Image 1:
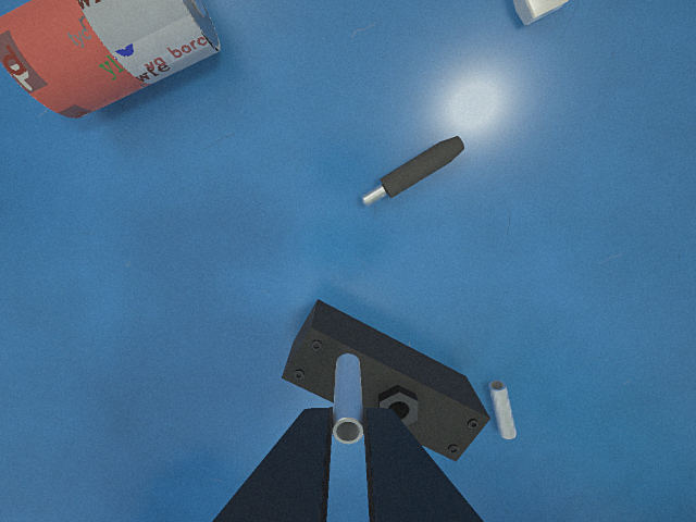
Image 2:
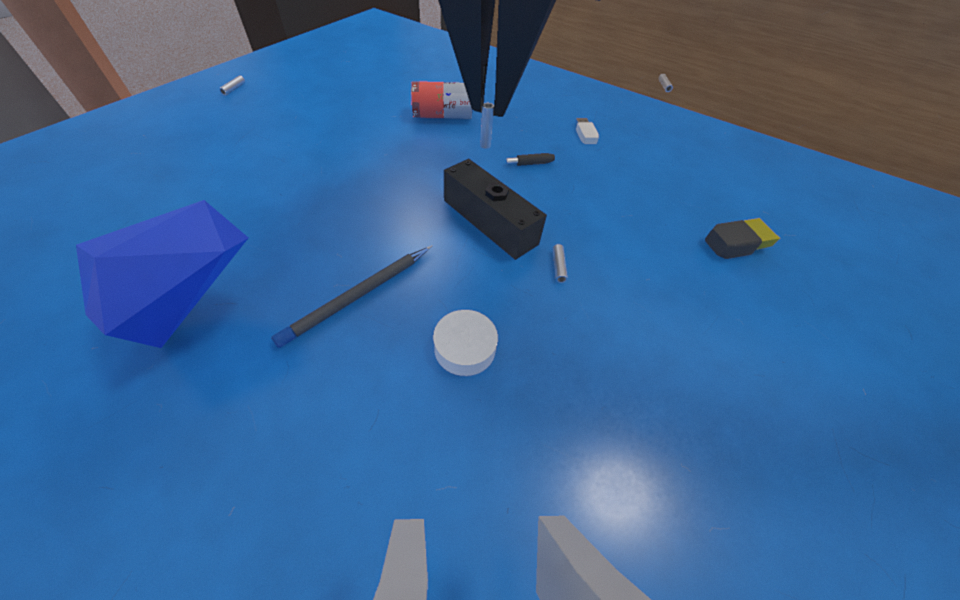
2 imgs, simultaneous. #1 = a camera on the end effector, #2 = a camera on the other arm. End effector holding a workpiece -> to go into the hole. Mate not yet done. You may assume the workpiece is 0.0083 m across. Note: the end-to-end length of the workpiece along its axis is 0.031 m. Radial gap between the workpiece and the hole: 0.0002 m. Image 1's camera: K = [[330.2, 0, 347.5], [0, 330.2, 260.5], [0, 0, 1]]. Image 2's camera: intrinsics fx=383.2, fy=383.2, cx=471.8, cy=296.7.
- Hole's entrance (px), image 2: [497, 188]
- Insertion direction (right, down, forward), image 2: [-0.05, 0.60, 0.80]
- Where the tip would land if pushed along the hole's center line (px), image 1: [348, 345]
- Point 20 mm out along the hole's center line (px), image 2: [500, 165]
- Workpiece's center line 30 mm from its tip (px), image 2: [488, 106]
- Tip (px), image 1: [348, 364]
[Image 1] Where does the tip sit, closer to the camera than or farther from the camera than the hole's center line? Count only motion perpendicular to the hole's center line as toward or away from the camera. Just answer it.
Closer
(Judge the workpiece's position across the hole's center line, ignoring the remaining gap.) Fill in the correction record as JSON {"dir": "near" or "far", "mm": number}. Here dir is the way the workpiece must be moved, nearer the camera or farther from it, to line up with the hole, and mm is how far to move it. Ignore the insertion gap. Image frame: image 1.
{"dir": "far", "mm": 32.2}
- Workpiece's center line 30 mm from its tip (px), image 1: [348, 429]
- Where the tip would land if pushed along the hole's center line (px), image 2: [484, 160]
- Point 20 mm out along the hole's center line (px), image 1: [407, 451]
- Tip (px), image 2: [485, 145]
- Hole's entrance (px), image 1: [398, 411]
